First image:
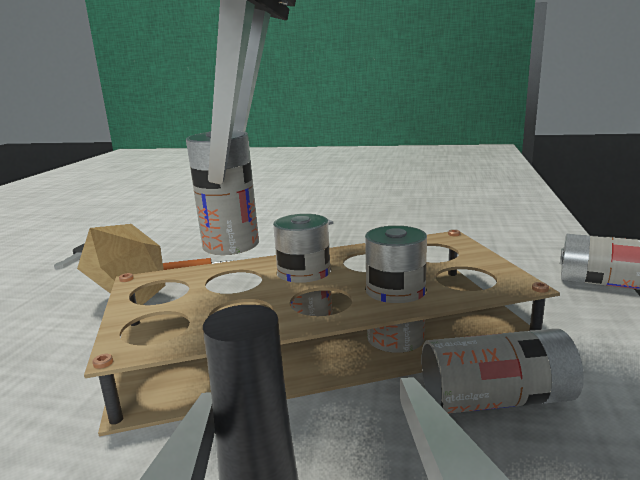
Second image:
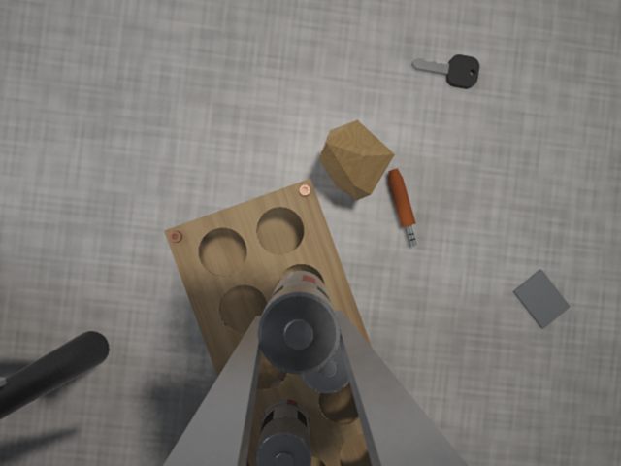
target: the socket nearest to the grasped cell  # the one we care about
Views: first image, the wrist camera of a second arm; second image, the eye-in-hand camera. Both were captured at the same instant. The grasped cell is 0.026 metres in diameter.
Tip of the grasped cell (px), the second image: x=300, y=297
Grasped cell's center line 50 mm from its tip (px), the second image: x=298, y=333
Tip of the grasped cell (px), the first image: x=231, y=244
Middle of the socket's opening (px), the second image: x=301, y=287
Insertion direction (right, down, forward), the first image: [0.05, 0.94, 0.34]
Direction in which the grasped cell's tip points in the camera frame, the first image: [0.05, 0.93, 0.37]
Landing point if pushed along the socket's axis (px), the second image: x=300, y=289
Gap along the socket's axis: 18.8 mm
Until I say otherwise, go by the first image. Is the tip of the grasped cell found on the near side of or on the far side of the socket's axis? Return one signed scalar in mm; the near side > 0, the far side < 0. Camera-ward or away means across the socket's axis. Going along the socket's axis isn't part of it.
0.8
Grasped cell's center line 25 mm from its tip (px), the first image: x=224, y=192
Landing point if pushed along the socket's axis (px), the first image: x=235, y=281
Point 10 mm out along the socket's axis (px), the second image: x=301, y=291
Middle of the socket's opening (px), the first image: x=233, y=281
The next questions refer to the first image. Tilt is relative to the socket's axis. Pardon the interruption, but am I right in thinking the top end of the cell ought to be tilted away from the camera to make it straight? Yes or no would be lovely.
Yes
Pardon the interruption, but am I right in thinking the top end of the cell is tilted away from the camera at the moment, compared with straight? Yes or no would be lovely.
No
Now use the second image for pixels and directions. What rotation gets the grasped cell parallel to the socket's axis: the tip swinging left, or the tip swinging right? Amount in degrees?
Left, 2°
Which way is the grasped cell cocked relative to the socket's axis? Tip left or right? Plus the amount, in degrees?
Right, 2°
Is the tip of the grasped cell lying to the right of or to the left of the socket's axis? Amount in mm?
Left, 0.6 mm
